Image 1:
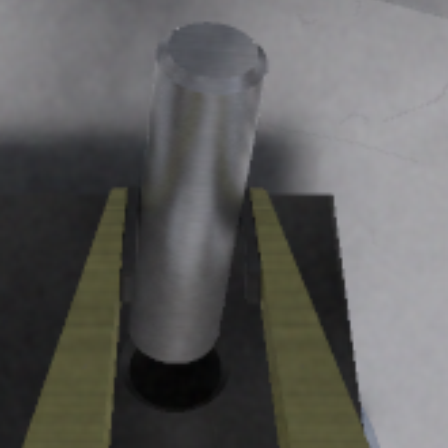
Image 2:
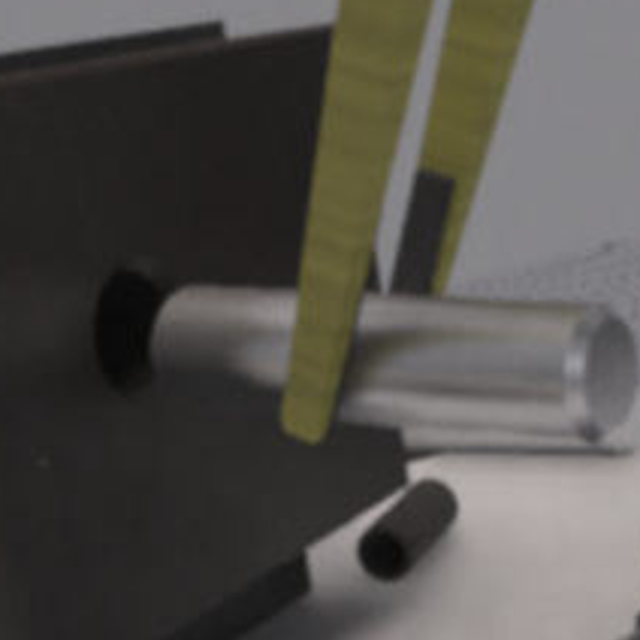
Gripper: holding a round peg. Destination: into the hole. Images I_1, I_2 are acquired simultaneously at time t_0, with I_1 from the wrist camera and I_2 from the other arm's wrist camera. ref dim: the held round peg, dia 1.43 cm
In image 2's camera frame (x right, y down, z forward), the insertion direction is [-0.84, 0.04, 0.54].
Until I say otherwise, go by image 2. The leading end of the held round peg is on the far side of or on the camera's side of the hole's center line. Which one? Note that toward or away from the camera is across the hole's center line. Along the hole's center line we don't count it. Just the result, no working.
far side
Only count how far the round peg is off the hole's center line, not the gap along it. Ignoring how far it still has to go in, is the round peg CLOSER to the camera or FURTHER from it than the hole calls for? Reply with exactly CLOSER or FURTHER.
FURTHER
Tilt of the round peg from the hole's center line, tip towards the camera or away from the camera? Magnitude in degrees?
away, 4 degrees
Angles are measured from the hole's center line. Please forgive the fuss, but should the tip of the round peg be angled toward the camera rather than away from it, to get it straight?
Yes
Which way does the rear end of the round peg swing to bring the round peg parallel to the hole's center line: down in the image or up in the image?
up
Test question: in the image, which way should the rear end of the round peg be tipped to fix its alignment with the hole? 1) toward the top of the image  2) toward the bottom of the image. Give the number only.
1
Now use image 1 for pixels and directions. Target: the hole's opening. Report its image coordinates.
(175, 363)
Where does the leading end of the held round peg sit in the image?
(172, 331)
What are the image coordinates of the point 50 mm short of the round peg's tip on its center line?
(207, 89)
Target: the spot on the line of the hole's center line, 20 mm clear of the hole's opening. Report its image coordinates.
(175, 287)
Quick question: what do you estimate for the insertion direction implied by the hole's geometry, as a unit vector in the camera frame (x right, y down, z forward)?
[0.00, 0.72, 0.70]
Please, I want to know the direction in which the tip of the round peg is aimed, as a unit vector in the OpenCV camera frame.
[-0.09, 0.76, 0.65]
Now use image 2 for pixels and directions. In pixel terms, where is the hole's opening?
(141, 330)
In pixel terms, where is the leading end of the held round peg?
(184, 346)
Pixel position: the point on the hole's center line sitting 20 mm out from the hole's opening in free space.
(280, 324)
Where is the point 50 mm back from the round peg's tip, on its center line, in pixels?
(554, 371)
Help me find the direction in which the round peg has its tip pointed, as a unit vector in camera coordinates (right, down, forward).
[-0.80, -0.03, 0.60]
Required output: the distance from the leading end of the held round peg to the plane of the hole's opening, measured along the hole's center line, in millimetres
5.6 mm
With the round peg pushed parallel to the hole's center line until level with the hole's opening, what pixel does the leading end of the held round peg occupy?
(146, 348)
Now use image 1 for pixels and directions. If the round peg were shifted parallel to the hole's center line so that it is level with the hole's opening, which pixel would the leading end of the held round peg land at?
(172, 351)
